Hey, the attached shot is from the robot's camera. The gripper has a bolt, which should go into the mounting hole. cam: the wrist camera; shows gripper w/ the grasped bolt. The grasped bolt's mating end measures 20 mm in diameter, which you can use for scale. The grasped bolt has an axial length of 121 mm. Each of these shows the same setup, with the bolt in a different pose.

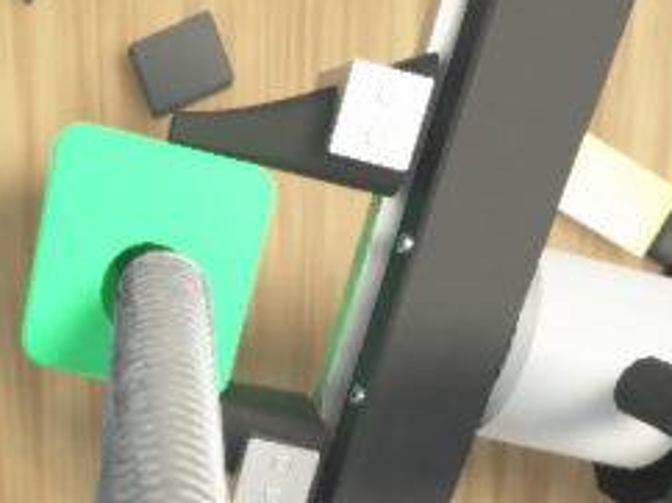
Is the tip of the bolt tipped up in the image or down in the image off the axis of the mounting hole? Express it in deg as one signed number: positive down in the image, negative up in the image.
-16
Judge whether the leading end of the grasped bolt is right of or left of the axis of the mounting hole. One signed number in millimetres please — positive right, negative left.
+3
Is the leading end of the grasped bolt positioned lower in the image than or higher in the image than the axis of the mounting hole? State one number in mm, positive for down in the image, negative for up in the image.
0
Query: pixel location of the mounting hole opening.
(149, 292)
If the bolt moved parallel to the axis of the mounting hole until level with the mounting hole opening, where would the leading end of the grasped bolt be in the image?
(163, 291)

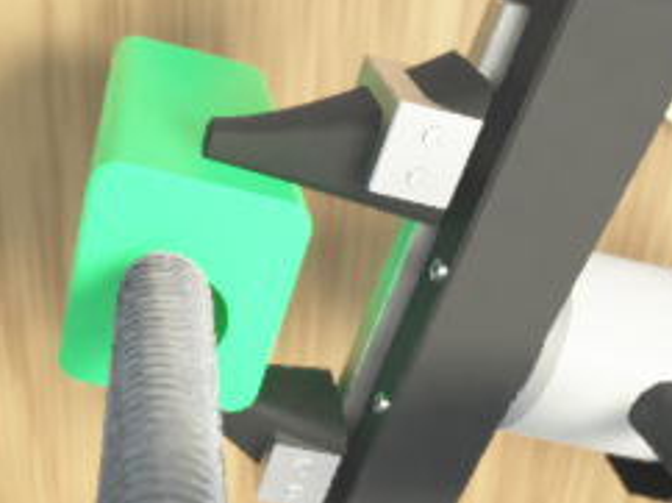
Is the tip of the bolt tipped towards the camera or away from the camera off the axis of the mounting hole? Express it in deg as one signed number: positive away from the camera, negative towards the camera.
0
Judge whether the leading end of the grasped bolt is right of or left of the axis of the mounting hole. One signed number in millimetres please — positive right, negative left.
-4
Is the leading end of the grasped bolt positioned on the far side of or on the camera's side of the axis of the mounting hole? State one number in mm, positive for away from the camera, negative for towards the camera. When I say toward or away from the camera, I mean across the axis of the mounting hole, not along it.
-7
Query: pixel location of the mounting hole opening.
(182, 319)
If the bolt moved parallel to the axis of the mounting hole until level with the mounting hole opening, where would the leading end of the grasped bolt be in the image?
(163, 289)

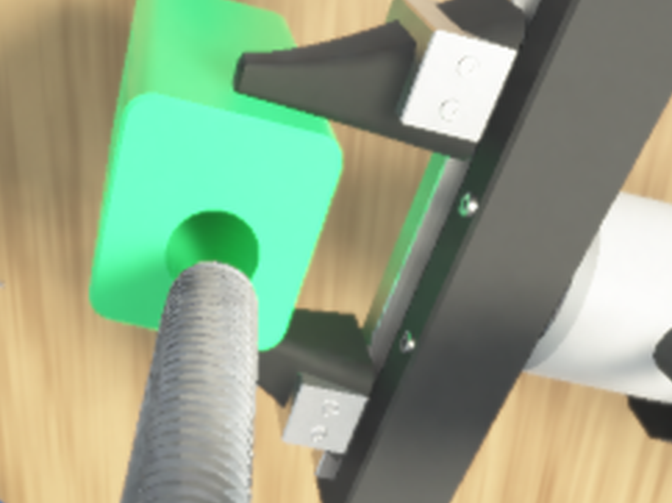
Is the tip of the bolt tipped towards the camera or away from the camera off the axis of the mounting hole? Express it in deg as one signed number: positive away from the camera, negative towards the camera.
+3
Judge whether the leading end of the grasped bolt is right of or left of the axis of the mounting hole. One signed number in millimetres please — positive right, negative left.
-1
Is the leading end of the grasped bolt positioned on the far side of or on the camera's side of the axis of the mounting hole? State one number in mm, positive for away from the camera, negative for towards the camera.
+5
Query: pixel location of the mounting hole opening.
(212, 256)
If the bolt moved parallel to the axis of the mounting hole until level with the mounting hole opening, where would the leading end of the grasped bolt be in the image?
(210, 278)

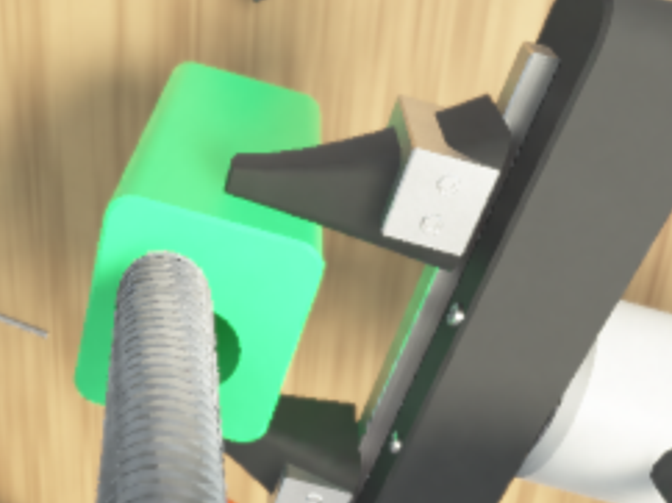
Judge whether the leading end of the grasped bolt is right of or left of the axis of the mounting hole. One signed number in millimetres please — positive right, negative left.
-9
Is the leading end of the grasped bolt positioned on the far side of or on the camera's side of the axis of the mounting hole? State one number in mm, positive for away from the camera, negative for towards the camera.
-12
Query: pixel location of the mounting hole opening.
(193, 350)
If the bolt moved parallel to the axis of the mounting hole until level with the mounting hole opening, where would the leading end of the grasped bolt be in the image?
(164, 291)

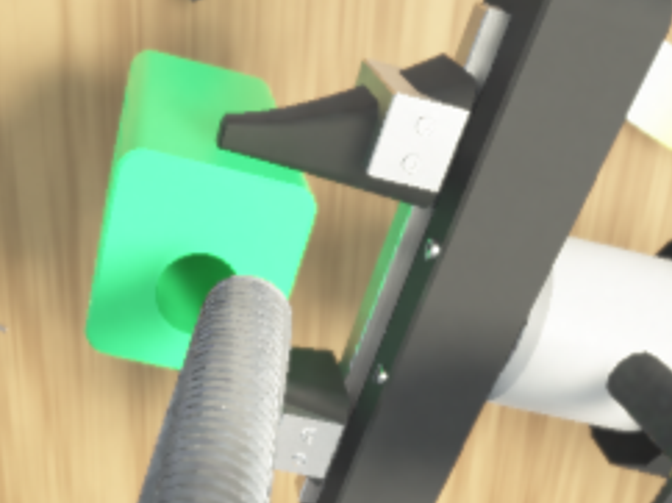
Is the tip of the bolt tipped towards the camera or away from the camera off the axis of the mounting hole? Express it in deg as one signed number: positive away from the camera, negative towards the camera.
+2
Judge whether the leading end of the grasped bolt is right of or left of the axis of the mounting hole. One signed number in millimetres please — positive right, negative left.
+10
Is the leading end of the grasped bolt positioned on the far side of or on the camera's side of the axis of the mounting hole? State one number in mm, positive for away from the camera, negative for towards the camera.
-4
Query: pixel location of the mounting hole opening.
(198, 294)
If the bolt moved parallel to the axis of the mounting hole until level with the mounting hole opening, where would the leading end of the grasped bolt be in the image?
(238, 271)

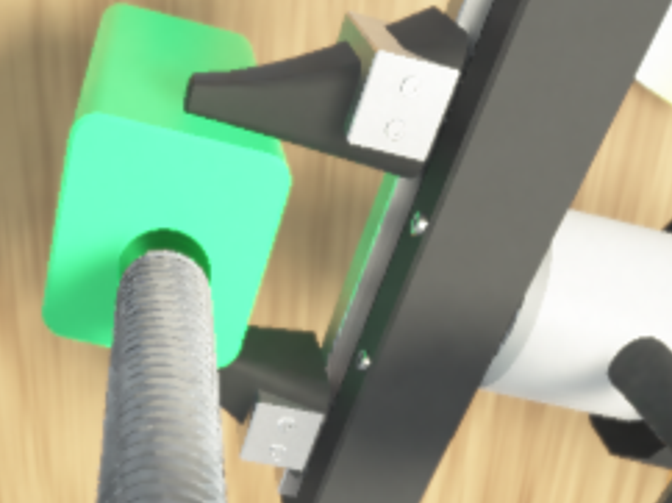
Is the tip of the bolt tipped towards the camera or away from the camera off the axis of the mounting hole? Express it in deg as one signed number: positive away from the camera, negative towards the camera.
0
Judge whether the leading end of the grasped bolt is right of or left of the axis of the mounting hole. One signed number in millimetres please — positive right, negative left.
0
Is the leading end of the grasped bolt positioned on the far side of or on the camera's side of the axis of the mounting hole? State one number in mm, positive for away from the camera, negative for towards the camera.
0
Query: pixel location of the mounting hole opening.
(164, 274)
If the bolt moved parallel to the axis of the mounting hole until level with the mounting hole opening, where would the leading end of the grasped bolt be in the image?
(164, 274)

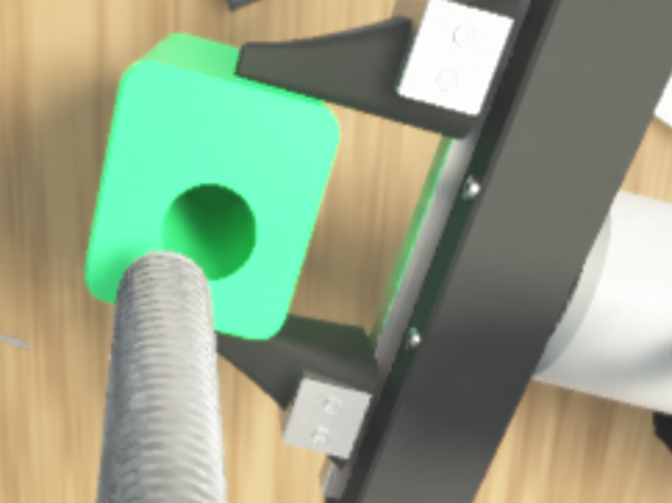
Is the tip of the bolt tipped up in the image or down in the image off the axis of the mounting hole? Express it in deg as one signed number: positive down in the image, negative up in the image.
-9
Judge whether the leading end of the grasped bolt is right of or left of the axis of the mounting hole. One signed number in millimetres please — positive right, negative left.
-9
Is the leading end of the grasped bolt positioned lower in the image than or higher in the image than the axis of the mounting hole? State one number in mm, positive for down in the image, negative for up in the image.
+10
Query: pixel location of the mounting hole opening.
(209, 233)
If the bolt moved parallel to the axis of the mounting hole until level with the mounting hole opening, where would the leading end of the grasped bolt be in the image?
(167, 278)

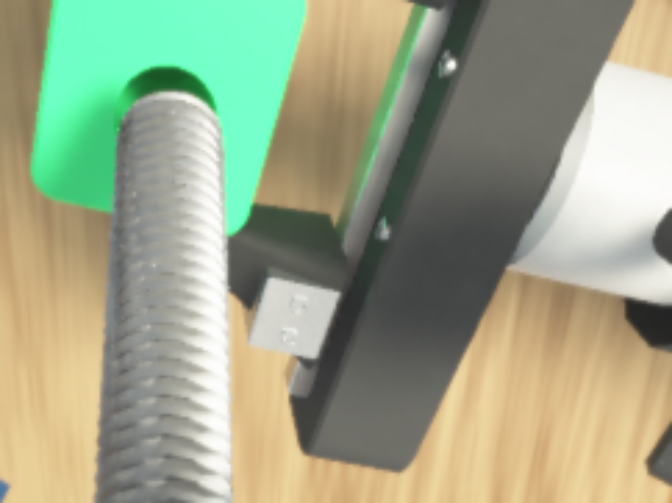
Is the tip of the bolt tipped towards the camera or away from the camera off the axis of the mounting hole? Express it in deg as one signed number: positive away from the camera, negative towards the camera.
-20
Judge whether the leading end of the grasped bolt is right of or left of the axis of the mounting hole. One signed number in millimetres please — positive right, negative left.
+1
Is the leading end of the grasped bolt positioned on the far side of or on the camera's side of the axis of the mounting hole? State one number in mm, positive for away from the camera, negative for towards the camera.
-1
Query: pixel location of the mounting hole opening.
(165, 121)
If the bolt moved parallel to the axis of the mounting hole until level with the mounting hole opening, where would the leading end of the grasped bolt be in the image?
(170, 113)
